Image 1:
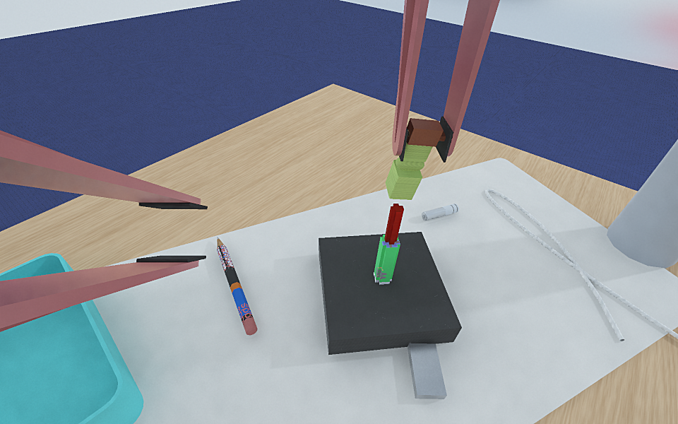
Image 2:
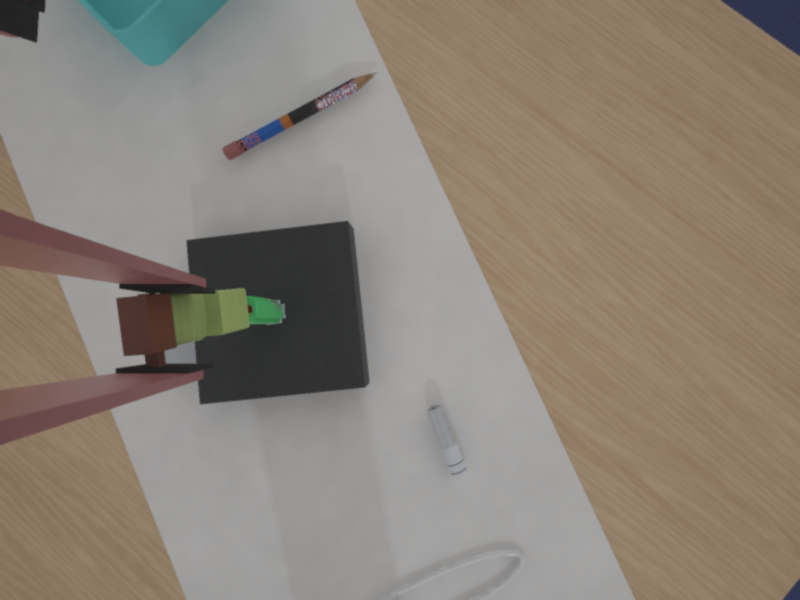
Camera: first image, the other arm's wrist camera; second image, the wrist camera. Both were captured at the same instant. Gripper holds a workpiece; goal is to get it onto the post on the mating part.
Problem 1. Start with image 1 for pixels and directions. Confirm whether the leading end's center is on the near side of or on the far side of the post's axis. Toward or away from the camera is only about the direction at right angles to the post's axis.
Far side
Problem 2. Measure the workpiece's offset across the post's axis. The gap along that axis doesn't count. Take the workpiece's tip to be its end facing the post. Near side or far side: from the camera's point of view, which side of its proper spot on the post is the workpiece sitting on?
Far side
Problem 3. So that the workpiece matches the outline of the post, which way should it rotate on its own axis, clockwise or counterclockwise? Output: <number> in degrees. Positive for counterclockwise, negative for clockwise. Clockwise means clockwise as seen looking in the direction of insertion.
1
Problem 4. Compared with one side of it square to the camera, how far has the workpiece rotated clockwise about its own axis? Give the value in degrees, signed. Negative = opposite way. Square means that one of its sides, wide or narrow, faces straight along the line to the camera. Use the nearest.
-28
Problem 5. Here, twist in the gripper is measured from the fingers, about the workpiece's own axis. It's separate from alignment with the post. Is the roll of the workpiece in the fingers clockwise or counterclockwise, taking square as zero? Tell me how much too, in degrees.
5° counterclockwise
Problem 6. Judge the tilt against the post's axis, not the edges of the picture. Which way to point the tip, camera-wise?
Toward the camera.
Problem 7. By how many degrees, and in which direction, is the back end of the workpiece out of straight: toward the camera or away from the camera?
4°, toward the camera
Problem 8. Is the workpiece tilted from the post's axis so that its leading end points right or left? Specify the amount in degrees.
8° left
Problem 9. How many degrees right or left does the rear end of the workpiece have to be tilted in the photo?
8° left.
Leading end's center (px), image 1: [398, 191]
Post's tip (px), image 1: [397, 207]
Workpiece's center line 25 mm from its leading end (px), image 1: [409, 164]
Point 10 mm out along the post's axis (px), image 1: [399, 196]
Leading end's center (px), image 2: [229, 309]
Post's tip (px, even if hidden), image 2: [214, 307]
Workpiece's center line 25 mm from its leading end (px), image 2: [193, 315]
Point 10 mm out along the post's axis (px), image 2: [203, 306]
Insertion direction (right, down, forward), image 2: [0.05, 0.05, 1.00]
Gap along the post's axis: 7.0 mm
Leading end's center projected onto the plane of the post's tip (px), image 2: [236, 310]
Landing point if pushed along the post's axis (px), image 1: [396, 198]
